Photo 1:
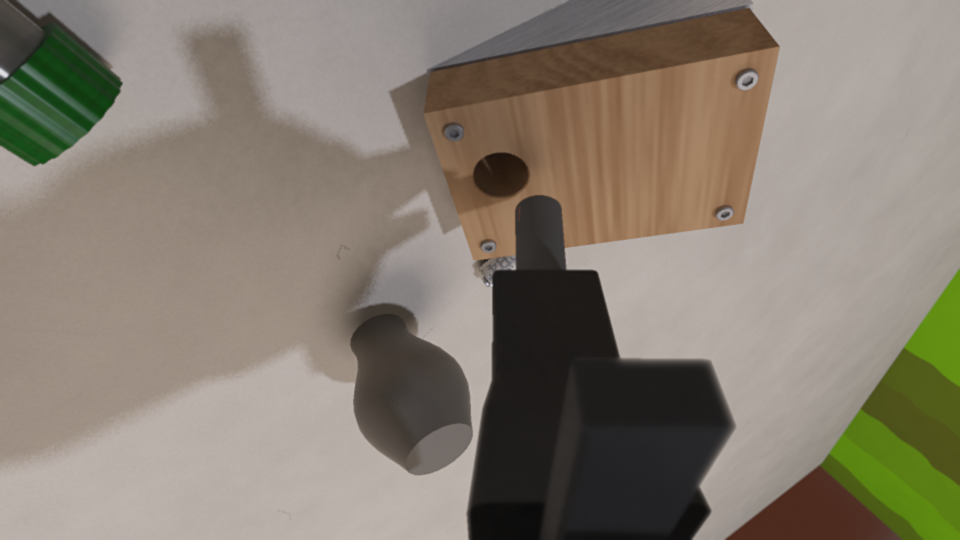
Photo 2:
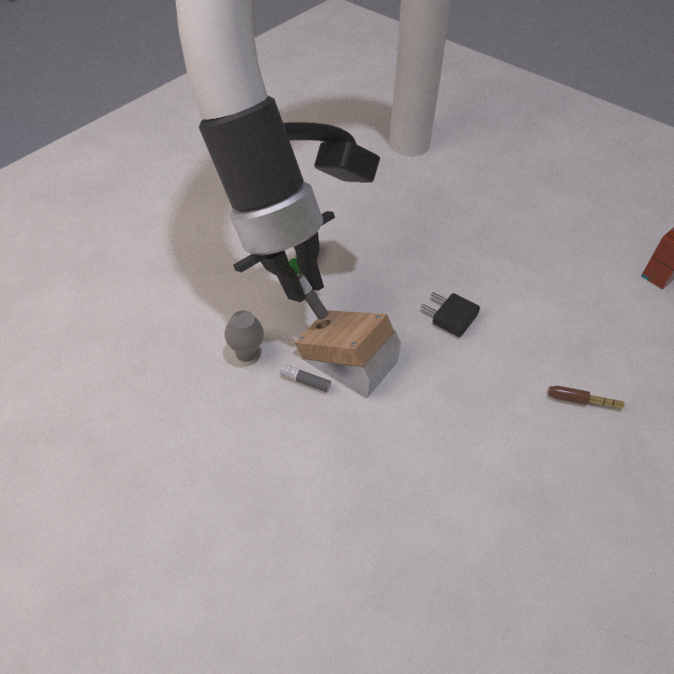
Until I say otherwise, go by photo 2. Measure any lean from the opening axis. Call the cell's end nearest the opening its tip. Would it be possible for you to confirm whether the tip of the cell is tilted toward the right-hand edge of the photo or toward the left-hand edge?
It is tilted toward the right-hand edge.

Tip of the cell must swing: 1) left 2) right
1

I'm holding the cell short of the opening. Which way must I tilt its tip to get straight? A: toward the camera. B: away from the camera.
A

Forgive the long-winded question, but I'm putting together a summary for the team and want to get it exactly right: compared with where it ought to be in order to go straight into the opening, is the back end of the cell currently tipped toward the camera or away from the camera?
Toward

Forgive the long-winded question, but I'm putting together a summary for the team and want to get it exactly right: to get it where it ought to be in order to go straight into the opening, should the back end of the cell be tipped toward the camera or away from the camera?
Away

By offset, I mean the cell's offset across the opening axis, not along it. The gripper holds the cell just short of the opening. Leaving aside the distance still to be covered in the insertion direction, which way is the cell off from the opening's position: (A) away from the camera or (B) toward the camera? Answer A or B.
B

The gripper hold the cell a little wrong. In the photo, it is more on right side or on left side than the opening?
Right side
